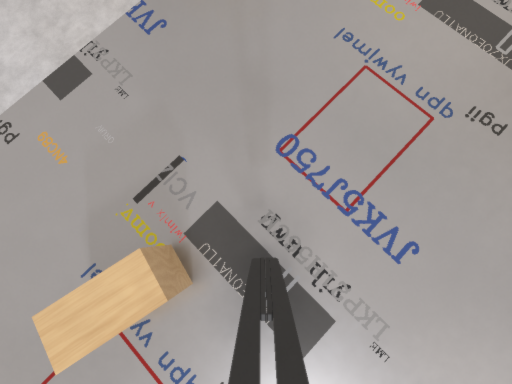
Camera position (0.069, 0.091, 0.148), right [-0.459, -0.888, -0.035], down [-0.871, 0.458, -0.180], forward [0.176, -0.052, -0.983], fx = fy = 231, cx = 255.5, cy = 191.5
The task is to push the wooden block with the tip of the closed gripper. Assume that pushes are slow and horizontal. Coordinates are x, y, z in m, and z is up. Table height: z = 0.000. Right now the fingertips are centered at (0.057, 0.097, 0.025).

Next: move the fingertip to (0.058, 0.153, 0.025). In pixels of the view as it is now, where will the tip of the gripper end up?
(165, 310)

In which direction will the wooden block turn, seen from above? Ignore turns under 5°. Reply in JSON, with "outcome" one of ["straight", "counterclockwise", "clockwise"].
{"outcome": "straight"}

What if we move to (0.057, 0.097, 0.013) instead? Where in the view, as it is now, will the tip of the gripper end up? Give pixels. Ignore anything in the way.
(264, 258)
